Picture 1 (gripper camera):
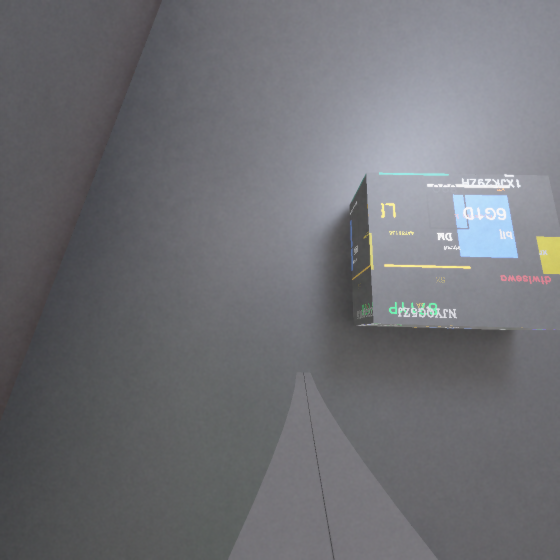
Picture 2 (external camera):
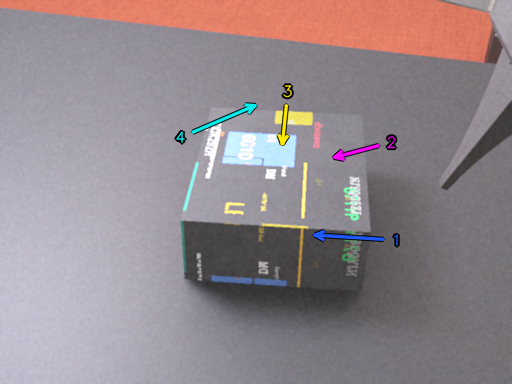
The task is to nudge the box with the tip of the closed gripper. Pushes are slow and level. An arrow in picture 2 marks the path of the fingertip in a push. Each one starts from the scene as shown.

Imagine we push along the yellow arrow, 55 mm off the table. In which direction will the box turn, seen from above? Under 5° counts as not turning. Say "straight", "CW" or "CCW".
straight

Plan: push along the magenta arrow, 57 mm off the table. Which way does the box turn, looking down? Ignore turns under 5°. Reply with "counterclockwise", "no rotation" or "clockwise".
no rotation
